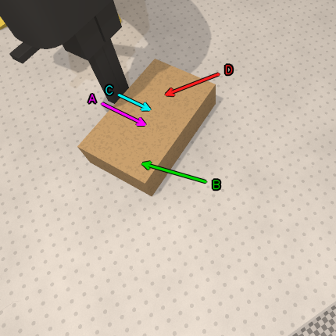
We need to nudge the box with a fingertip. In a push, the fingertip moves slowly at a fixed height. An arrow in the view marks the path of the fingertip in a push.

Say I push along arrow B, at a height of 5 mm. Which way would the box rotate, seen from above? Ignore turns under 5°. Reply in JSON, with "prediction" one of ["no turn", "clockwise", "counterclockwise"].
{"prediction": "clockwise"}
